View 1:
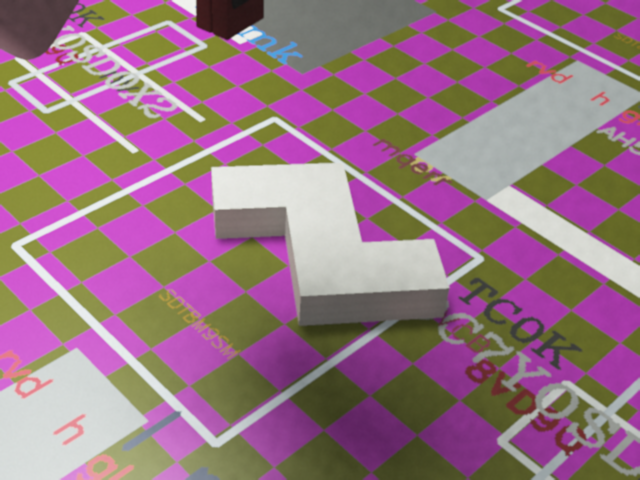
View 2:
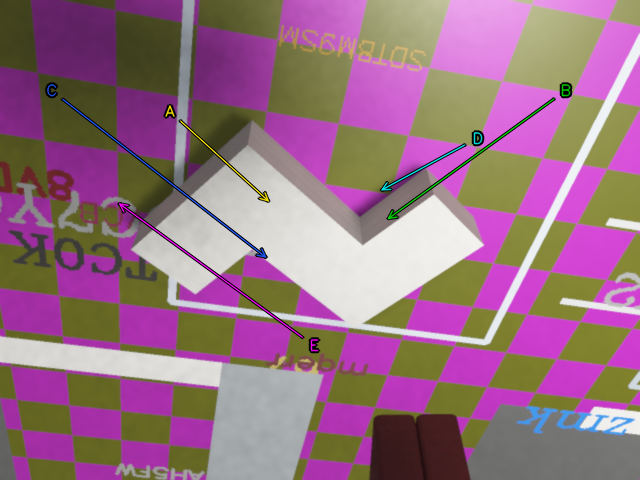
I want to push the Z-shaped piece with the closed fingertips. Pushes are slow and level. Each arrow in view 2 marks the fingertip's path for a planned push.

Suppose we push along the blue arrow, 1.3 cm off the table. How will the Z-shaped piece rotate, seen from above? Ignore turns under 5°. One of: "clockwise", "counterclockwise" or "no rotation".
counterclockwise

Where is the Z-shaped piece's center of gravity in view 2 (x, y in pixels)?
(307, 232)
